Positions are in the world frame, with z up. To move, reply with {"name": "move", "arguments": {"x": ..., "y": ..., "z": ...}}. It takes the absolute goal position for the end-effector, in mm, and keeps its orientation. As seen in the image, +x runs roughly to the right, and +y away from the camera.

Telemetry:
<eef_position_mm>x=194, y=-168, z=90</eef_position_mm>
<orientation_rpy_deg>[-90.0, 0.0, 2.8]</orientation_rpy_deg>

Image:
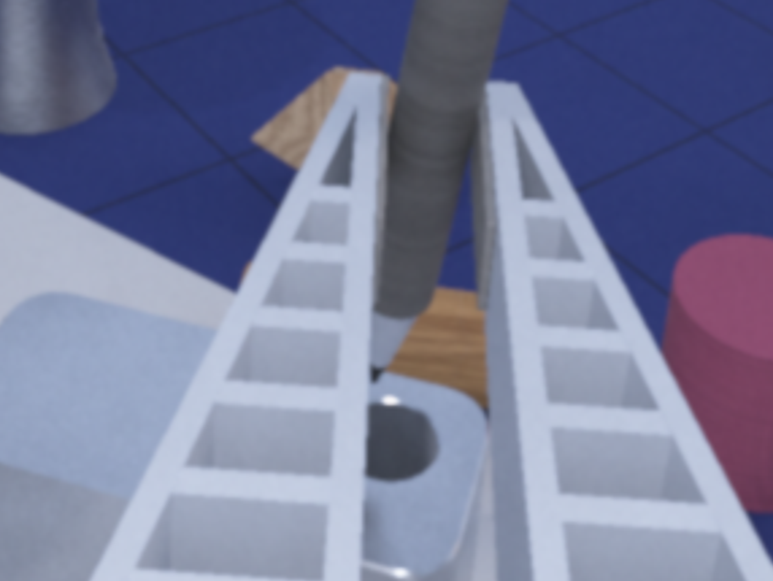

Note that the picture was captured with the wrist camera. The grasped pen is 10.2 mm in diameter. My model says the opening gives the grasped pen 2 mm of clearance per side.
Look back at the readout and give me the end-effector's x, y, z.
x=194, y=-168, z=90
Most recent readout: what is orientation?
[-90.0, 0.0, 2.8]
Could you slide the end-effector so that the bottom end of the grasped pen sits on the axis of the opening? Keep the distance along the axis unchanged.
{"name": "move", "arguments": {"x": 196, "y": -168, "z": 90}}
